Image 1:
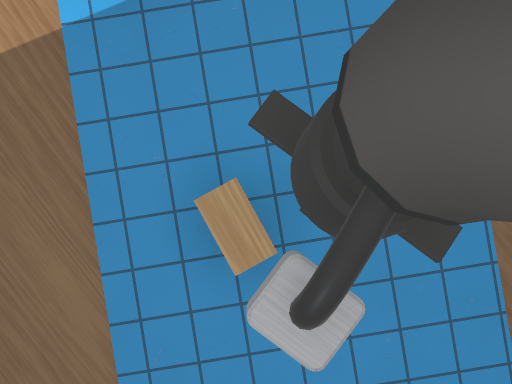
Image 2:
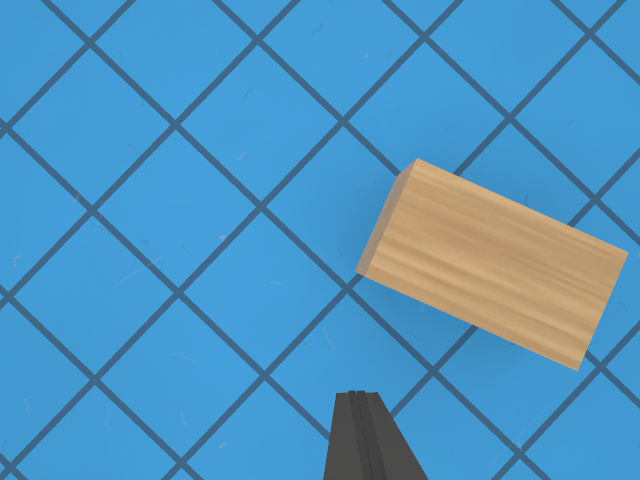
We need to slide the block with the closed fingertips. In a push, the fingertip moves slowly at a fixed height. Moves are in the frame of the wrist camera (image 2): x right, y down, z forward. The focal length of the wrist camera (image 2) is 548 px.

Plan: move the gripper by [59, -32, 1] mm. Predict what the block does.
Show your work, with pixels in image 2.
The push goes from [356, 408] to [592, 279].
In image 2, it goes mostly right.
The center of mass is at [477, 262].
The push's line passes below the center of mass.
Pushing right, below the center of mass, turns it counterclockwise.
Answer: It slides, and turns counterclockwise by about 40° (seen from above).

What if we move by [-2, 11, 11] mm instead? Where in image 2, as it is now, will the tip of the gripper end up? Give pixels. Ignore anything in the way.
[346, 435]

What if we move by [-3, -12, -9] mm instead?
[343, 367]
